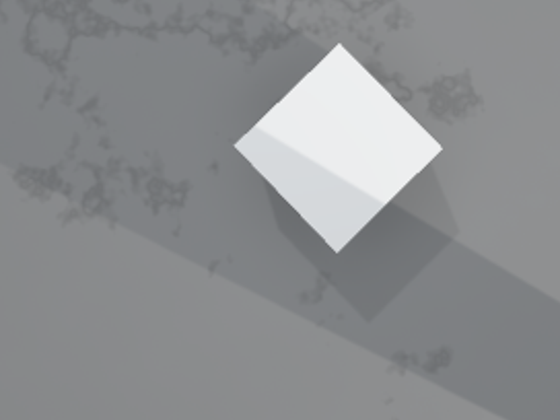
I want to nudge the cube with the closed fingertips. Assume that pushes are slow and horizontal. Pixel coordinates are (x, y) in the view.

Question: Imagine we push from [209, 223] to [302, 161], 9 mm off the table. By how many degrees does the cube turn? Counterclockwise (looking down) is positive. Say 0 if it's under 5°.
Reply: 0
